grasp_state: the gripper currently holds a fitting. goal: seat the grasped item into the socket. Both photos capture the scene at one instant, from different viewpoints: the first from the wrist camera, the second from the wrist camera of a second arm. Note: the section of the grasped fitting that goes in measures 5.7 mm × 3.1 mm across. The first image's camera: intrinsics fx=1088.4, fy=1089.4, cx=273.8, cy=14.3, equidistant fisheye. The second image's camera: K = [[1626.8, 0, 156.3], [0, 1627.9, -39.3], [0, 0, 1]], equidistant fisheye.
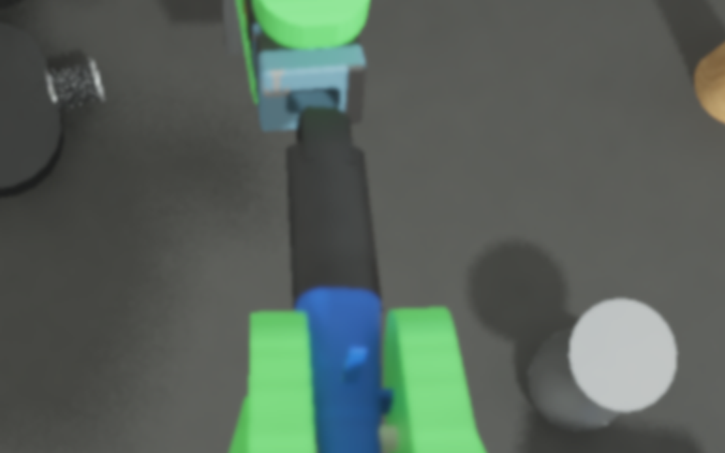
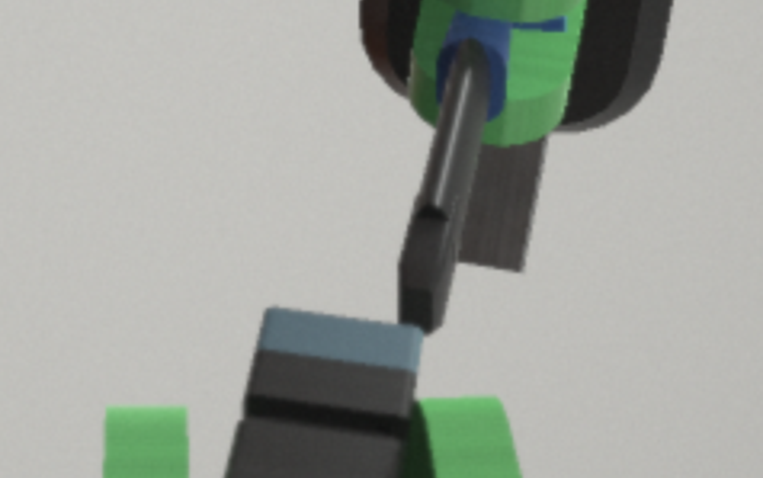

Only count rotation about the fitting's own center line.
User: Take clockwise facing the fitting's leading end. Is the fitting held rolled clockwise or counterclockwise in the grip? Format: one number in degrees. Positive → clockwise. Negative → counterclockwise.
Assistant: -6
